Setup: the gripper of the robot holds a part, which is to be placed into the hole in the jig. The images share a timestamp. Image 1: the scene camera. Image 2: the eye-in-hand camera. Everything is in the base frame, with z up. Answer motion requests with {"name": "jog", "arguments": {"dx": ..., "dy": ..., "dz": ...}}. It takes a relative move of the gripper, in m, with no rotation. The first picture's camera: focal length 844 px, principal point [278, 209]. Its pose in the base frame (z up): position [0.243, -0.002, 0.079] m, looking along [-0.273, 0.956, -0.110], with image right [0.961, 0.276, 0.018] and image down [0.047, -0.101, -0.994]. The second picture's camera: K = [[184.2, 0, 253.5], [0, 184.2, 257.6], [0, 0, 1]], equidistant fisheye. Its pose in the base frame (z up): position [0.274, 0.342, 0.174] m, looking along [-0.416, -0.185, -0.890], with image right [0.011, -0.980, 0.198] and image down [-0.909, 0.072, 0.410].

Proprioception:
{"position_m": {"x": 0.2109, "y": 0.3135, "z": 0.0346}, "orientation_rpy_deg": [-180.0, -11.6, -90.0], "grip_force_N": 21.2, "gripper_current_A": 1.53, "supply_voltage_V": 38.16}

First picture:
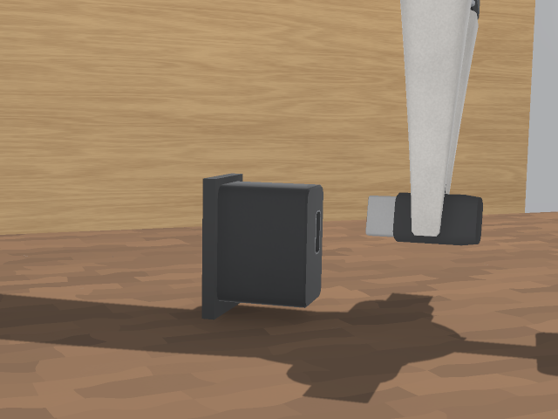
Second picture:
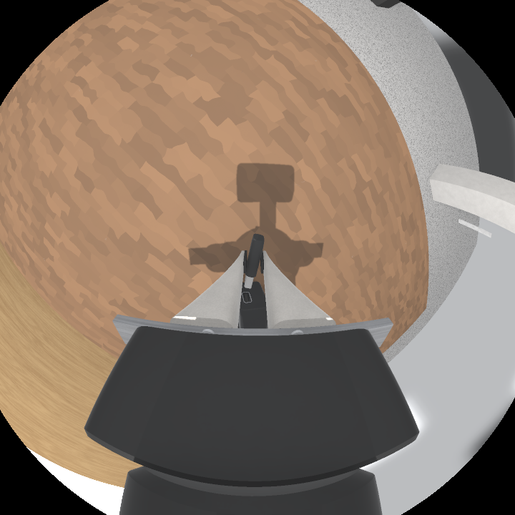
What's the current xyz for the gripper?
{"x": 0.2109, "y": 0.3135, "z": 0.0346}
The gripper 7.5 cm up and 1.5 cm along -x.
{"name": "jog", "arguments": {"dx": -0.0150, "dy": 0.0000, "dz": 0.0750}}
